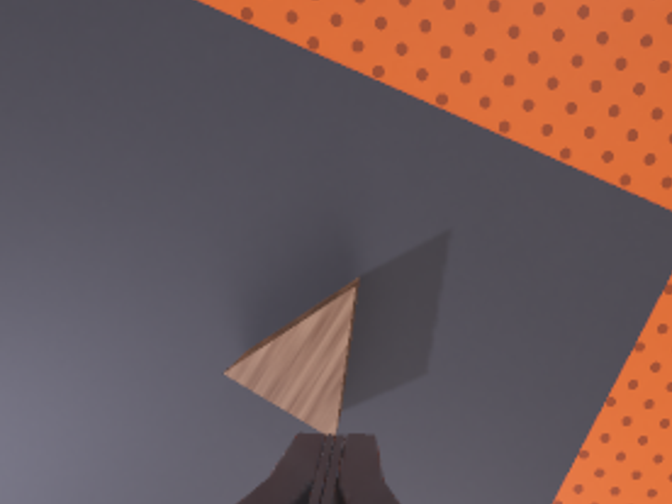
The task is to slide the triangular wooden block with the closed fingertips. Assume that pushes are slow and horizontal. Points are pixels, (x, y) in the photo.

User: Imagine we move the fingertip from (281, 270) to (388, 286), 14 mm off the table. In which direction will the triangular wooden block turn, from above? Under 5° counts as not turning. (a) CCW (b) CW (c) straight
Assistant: b
